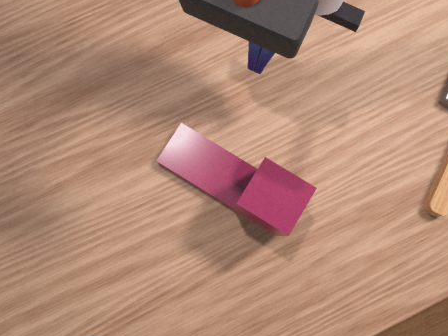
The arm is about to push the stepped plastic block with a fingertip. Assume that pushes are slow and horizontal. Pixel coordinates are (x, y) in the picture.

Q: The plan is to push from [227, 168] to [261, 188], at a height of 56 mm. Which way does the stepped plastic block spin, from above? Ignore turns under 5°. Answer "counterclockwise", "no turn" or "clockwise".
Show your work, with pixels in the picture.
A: In the picture, it goes mostly right.
The center of mass is at [256, 192]. Projected to the push's height, it's at [260, 187].
The push's line passes through the center of mass.
Pushing right, through the center of mass, slides it with almost no turn.
Answer: no turn
